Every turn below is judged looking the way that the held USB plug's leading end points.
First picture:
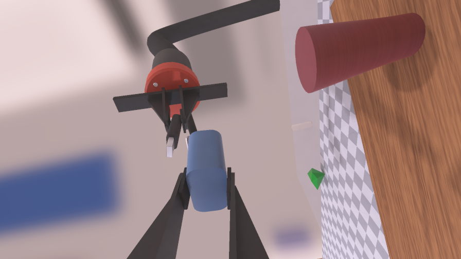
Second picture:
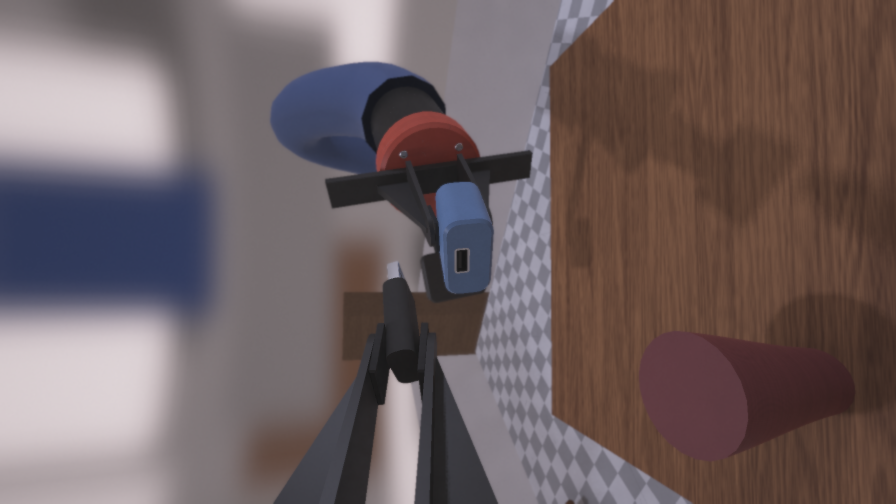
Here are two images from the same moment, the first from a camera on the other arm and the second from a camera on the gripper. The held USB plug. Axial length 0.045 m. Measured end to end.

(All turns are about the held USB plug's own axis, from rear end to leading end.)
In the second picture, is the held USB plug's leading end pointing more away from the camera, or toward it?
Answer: away
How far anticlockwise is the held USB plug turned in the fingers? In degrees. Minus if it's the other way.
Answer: 11.7
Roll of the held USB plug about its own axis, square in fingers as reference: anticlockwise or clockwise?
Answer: anticlockwise
